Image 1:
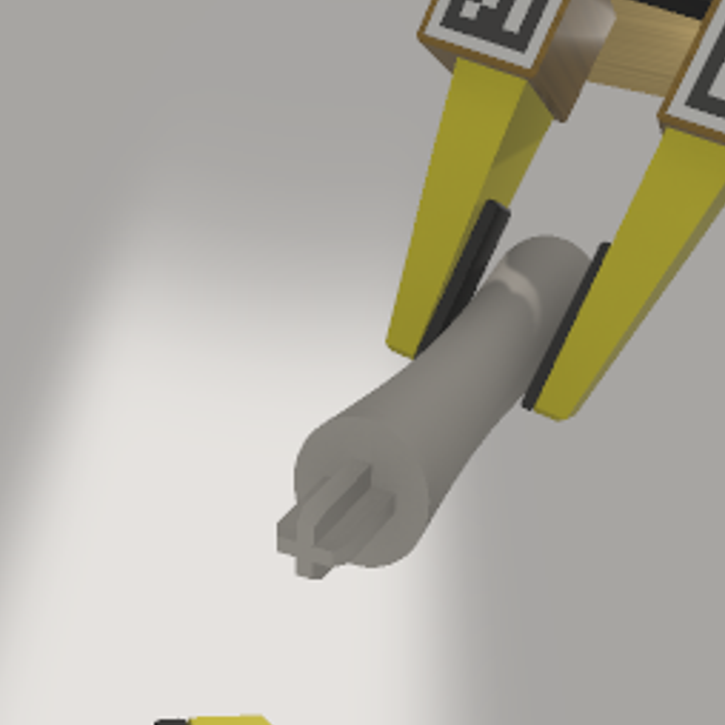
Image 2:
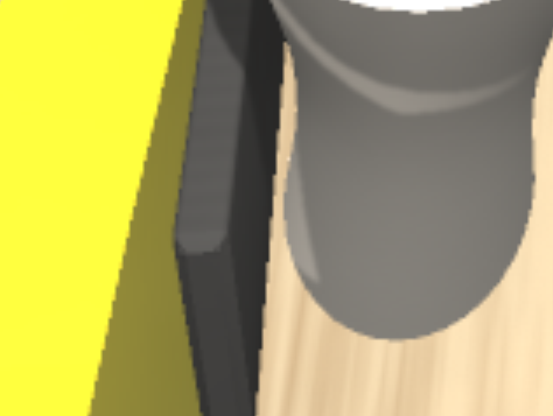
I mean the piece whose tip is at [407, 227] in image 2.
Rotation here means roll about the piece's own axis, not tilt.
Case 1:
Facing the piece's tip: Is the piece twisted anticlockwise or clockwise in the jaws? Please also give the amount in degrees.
14.0° anticlockwise
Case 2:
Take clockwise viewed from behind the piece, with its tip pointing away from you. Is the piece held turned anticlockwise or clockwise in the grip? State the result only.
clockwise
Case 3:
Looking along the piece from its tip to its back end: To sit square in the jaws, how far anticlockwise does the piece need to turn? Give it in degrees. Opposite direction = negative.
-14.0
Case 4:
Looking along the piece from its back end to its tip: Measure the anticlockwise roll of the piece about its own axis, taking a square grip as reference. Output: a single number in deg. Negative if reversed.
-14.0
